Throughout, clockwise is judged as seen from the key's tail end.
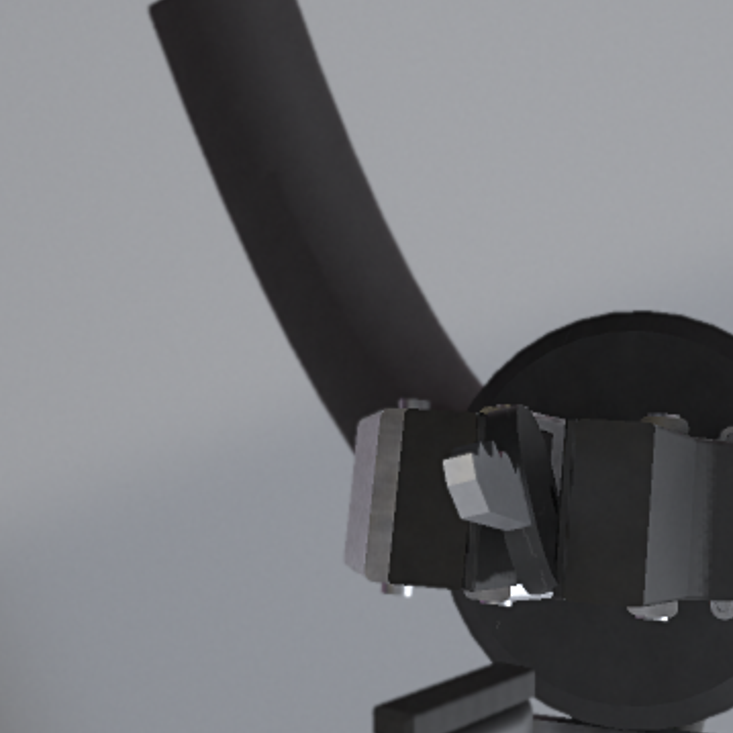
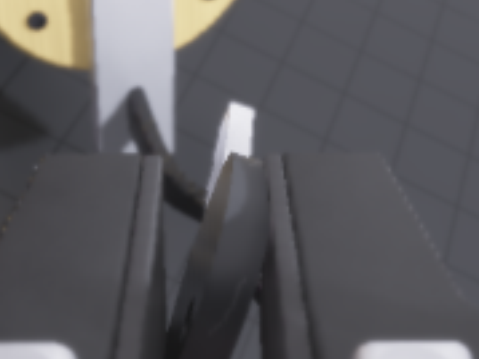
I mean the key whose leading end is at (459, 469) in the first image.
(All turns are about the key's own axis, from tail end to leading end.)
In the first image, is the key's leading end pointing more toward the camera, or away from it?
toward

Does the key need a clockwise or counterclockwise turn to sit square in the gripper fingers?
counterclockwise
